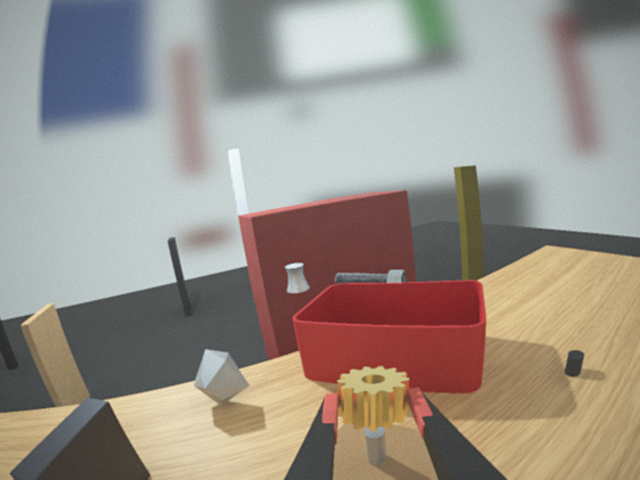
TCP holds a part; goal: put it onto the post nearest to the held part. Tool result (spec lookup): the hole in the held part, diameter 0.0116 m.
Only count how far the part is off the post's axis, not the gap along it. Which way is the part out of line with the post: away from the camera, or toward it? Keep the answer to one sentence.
It is out of line toward the camera.

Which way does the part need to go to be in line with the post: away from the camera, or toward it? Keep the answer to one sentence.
It needs to go away from the camera.

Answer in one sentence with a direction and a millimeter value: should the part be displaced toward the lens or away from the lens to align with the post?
It should be displaced 4 mm away from the lens.

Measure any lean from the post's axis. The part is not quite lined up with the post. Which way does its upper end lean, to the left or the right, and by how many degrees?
To the right, 5°

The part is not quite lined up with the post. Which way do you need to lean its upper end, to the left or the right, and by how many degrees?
To the left, 5°

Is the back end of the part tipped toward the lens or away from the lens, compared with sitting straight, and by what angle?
Away from the lens, 12°

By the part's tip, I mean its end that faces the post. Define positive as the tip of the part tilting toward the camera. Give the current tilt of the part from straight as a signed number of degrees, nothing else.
12
